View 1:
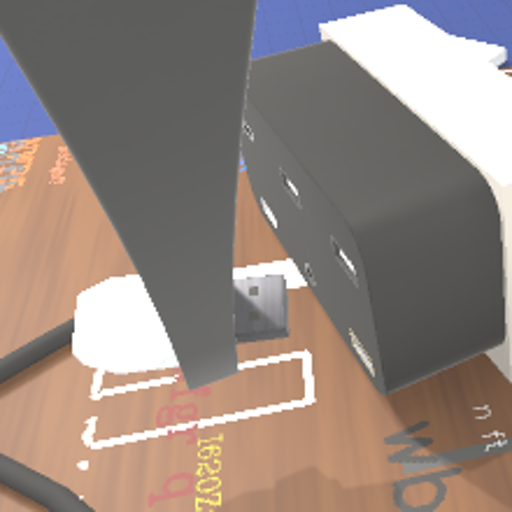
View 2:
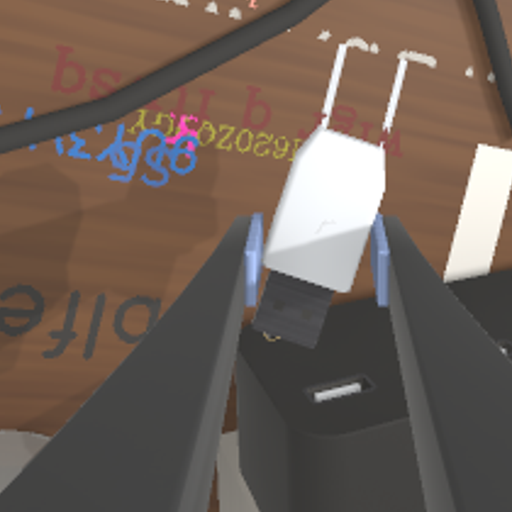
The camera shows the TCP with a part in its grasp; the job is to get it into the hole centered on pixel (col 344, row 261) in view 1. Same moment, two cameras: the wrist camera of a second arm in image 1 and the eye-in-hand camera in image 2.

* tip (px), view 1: (286, 304)
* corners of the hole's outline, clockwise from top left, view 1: (331, 237), (353, 267), (357, 285), (335, 255)
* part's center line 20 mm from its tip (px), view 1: (180, 317)
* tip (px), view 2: (282, 335)
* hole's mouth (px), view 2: (339, 388)
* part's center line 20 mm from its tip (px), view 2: (318, 232)
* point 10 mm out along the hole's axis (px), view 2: (339, 341)
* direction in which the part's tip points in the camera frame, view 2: [-0.32, 0.95, 0.02]
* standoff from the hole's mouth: 16.6 mm
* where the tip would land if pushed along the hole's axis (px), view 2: (285, 418)
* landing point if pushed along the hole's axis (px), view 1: (365, 275)
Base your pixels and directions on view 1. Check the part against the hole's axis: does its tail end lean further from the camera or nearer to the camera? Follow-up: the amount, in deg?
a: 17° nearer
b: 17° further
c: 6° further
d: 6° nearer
b
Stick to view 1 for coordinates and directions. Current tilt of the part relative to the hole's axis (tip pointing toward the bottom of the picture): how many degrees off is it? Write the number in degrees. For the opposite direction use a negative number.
14
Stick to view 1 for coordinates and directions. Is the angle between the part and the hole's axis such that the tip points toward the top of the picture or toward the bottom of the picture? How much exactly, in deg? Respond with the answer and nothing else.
14° down
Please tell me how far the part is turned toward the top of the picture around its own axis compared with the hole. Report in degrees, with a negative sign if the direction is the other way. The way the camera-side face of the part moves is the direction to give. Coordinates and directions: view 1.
-22
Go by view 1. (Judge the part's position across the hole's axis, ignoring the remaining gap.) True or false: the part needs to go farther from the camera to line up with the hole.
True
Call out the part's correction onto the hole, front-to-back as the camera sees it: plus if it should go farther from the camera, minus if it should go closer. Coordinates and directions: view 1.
+13.7 mm
